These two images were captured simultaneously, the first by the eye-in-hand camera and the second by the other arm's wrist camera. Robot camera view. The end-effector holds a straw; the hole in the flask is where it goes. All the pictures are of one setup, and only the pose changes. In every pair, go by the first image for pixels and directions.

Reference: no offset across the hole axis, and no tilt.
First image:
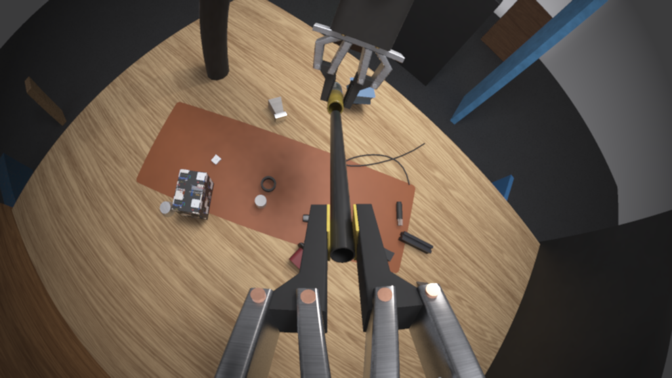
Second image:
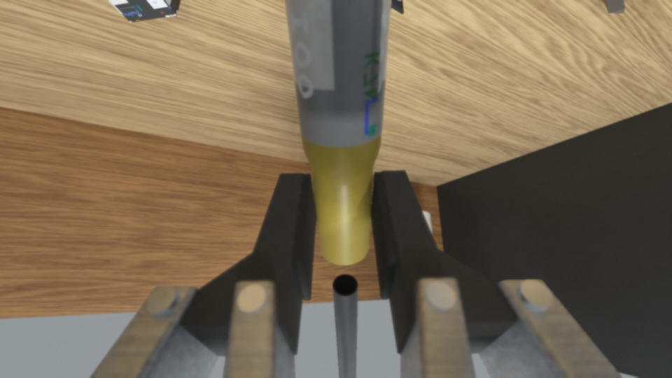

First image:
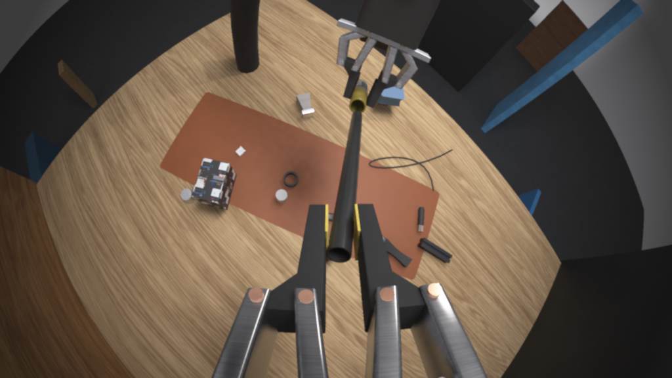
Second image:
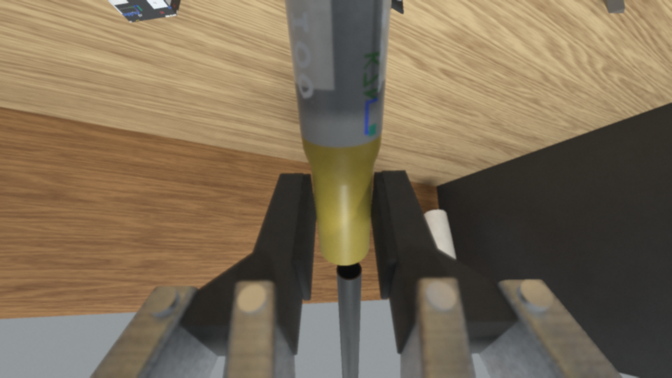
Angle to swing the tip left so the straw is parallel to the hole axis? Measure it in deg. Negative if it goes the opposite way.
0
